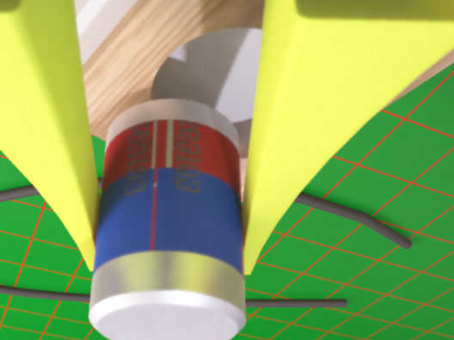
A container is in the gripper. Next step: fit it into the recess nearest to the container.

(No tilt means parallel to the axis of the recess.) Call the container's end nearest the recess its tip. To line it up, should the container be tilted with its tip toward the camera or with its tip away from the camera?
Tilt it 5.5° with its tip away from the camera.
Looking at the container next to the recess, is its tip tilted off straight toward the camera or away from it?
Its tip is tilted off toward the camera.
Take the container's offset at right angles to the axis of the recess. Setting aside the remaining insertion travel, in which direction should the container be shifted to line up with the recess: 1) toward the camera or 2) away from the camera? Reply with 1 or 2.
1
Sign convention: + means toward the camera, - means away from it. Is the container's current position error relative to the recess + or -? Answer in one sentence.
The error is -.
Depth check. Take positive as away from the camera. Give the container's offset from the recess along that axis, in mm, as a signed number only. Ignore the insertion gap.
+12
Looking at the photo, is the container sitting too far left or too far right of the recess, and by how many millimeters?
Too far left, 18 mm
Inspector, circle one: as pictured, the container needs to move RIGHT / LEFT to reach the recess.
Right
